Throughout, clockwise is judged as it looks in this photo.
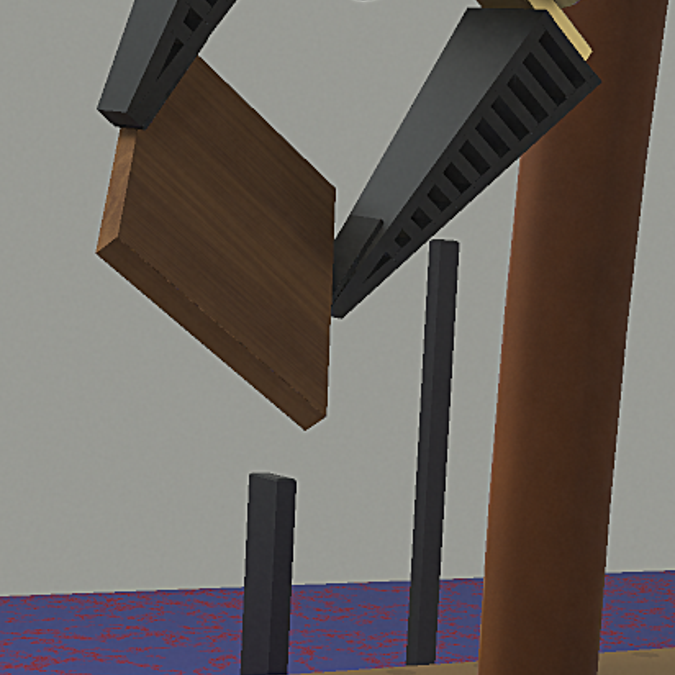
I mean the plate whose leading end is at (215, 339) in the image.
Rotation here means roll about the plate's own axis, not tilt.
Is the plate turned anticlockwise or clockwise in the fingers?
Anticlockwise
